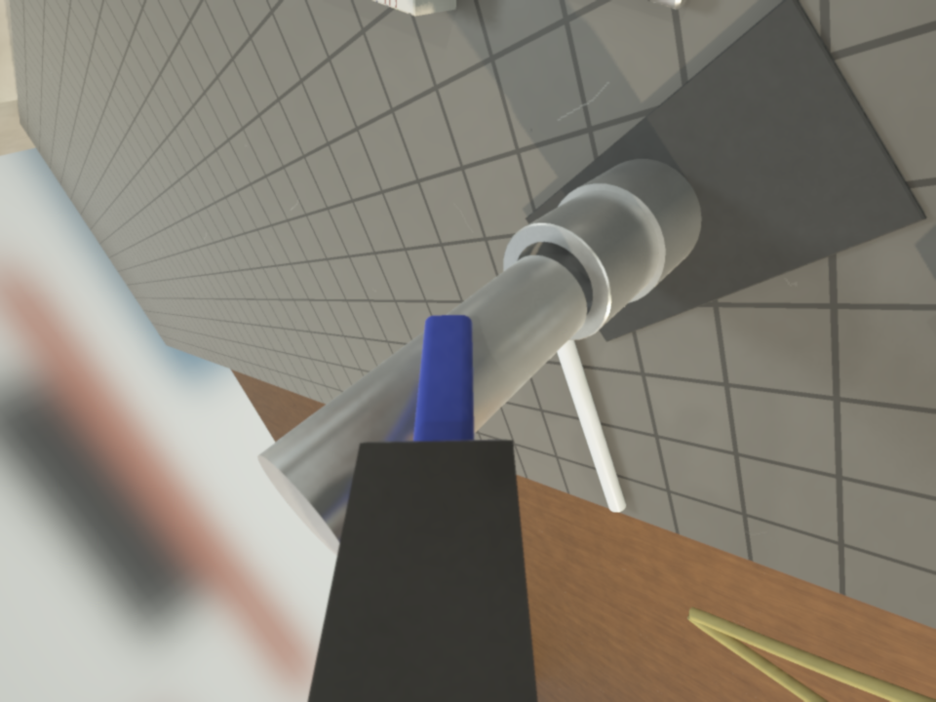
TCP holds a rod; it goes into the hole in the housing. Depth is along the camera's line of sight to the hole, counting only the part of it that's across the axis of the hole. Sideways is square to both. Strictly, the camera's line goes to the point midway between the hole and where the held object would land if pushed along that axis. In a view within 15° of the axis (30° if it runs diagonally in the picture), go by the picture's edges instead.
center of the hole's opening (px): (552, 285)
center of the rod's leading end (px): (545, 297)
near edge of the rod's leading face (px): (573, 276)
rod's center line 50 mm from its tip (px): (428, 398)
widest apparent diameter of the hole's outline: 92 px
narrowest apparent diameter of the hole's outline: 68 px
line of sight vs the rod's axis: 47°
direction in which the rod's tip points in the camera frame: [0.65, -0.54, 0.53]
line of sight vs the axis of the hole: 44°
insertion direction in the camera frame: [0.67, -0.50, 0.55]
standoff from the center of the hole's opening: 5 mm
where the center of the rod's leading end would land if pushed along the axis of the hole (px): (556, 289)

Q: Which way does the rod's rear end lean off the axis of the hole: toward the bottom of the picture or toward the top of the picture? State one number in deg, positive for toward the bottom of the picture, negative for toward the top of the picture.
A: +3

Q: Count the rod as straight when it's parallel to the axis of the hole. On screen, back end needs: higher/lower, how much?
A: Higher, 3°

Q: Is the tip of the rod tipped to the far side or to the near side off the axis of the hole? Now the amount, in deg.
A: near side, 1°

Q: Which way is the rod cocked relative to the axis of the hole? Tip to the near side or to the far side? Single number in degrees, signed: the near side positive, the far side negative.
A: +1
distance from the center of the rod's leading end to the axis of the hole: 2 mm
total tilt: 3°
